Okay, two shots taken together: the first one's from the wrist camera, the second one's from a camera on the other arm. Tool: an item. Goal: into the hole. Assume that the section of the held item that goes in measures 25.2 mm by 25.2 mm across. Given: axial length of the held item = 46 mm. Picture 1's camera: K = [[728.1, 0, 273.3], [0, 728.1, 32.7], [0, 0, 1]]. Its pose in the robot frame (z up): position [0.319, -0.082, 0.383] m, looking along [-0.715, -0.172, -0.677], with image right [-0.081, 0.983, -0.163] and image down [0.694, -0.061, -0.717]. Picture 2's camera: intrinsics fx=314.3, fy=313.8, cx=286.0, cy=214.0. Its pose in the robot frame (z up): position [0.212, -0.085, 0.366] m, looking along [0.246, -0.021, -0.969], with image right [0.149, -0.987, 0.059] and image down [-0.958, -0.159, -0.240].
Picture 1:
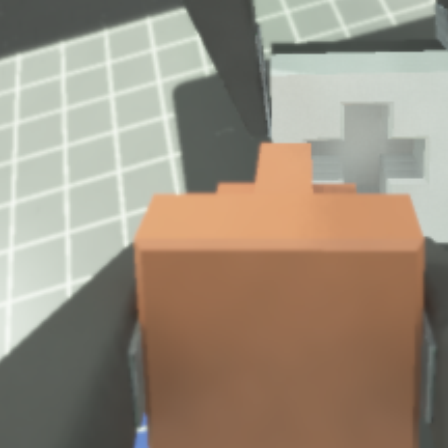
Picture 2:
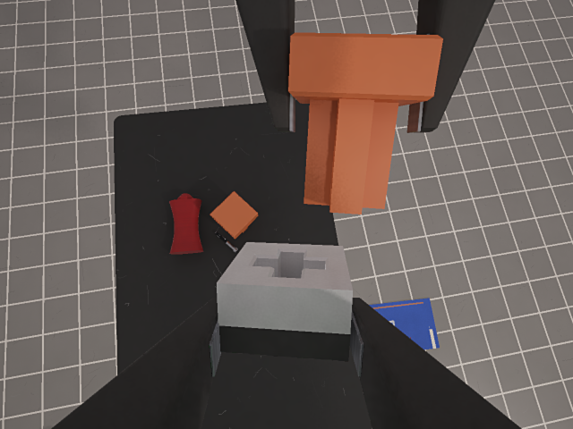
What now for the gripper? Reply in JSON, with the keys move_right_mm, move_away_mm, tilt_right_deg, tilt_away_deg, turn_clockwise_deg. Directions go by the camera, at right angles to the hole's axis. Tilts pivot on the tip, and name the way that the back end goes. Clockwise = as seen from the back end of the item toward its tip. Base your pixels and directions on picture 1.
{"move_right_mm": 17.0, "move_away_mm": 4.8, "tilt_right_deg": 2, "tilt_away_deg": 4, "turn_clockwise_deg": 0}
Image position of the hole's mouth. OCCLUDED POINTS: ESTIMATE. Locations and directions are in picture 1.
[366, 161]
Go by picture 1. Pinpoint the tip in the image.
[287, 206]
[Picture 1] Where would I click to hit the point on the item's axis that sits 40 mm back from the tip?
[281, 342]
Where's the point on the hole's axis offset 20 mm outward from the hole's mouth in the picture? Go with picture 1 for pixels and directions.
[379, 208]
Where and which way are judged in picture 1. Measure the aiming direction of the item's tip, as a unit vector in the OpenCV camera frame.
[0.04, -0.22, 0.97]
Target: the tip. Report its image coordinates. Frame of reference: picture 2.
[342, 202]
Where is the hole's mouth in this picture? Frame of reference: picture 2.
[289, 261]
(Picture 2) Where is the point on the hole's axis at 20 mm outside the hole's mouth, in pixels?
[290, 206]
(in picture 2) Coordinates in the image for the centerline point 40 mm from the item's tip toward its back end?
[355, 70]
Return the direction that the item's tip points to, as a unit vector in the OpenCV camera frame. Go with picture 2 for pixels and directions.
[-0.04, 0.96, 0.29]
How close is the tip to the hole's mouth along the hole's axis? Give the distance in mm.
22.3 mm
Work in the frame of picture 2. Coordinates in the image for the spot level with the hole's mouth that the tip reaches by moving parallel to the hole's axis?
[339, 266]
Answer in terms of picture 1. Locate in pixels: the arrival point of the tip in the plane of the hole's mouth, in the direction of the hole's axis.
[285, 154]
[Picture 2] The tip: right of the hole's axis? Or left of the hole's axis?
Right
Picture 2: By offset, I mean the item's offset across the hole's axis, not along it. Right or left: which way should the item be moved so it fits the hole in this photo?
left
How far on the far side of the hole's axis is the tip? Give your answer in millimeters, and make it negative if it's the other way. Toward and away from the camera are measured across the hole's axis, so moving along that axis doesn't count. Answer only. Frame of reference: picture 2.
-2.3
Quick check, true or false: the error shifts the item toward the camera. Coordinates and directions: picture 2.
True
